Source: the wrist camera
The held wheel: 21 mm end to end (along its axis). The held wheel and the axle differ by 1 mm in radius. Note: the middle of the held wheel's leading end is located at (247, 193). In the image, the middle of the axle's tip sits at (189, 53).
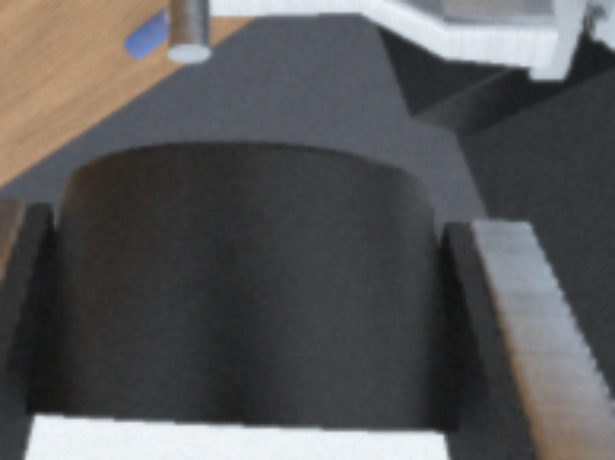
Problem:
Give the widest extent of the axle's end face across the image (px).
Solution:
43 px
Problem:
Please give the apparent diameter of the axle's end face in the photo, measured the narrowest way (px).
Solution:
19 px
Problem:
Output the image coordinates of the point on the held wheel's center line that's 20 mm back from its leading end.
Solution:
(241, 408)
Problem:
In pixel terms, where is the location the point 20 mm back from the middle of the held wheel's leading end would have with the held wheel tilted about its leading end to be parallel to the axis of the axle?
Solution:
(256, 408)
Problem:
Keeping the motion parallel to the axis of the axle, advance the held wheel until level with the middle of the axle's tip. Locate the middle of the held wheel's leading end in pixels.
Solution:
(241, 53)
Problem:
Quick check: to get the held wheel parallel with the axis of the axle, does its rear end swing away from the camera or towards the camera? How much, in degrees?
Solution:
towards, 2°
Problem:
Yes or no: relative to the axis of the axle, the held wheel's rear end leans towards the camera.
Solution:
no
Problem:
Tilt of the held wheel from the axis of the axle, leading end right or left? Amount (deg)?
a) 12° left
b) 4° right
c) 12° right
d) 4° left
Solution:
b
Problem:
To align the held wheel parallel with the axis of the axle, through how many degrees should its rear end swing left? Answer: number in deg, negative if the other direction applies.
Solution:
-4
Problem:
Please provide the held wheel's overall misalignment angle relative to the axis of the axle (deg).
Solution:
5°
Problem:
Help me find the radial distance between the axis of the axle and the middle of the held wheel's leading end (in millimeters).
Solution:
6.8 mm
